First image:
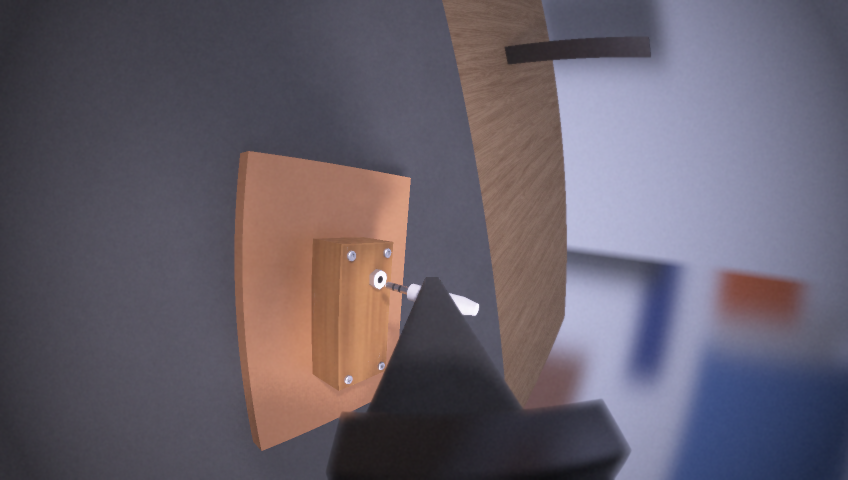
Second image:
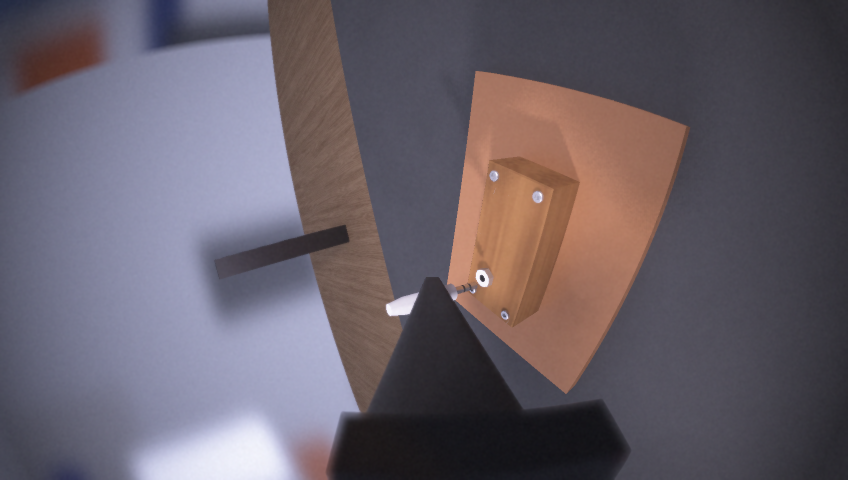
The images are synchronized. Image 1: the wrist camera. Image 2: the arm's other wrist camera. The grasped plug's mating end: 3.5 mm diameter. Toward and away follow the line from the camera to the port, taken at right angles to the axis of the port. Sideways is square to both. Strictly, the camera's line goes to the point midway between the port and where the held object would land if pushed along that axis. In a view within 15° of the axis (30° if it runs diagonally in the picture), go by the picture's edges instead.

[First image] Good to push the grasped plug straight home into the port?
No. Tilt the grasped plug's rear end 6° to the near side, pivoting on its tip. Shift the grasped plug 0.16 cm toward the top of the picture and 0.24 cm to the far side. Then push it straight in.
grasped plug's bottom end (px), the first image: [387, 284]
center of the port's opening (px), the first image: [380, 279]
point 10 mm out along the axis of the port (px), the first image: [395, 283]
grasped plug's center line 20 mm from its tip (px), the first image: [422, 295]
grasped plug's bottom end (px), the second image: [475, 284]
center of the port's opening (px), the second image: [482, 278]
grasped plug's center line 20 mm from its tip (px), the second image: [441, 295]
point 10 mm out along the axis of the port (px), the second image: [467, 285]
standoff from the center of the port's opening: 0.72 cm
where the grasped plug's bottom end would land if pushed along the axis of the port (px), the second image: [486, 279]
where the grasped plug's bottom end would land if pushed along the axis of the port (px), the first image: [376, 282]
